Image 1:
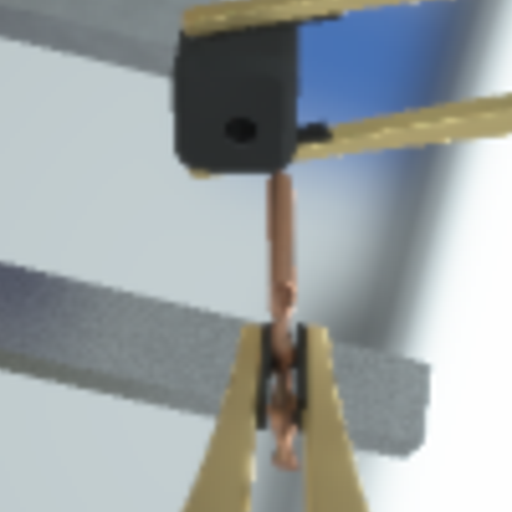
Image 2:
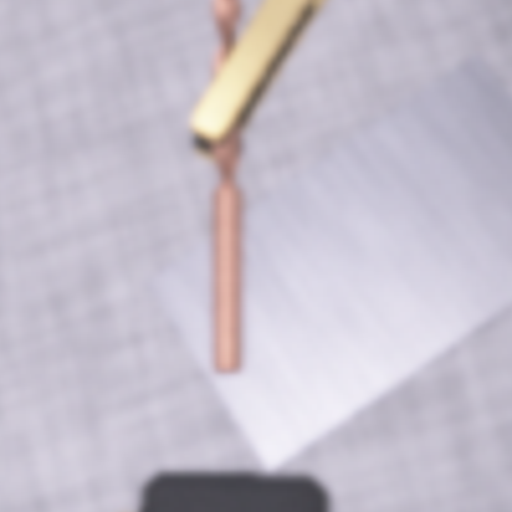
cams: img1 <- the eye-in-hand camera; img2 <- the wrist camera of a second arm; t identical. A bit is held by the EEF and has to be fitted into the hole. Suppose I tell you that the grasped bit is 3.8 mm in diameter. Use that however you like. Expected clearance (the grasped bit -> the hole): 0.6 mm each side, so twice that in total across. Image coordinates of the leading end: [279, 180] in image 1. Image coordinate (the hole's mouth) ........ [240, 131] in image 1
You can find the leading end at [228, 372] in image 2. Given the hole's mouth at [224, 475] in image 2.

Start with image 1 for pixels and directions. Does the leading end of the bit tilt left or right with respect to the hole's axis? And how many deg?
Left, 3 deg
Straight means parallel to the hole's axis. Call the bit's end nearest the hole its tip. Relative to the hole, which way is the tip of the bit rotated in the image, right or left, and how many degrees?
Left, 3 degrees
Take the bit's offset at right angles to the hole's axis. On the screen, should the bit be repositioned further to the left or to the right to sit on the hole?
It should be repositioned further to the left.
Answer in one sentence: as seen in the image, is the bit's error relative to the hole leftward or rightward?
Its error is rightward.
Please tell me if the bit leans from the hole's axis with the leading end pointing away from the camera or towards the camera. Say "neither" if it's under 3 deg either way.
neither
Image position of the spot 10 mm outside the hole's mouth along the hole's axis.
[236, 171]
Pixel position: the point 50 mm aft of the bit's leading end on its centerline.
[286, 456]
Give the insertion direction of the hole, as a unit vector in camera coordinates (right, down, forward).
[0.02, -0.74, 0.67]
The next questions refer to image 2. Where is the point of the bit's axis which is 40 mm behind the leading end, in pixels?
[227, 63]
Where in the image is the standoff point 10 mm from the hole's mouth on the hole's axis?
[226, 397]
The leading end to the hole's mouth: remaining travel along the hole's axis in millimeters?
12.0 mm
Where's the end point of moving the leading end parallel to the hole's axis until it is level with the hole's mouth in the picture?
[225, 471]
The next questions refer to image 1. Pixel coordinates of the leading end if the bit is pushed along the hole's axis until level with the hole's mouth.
[282, 132]
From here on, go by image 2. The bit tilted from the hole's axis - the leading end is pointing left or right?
Right
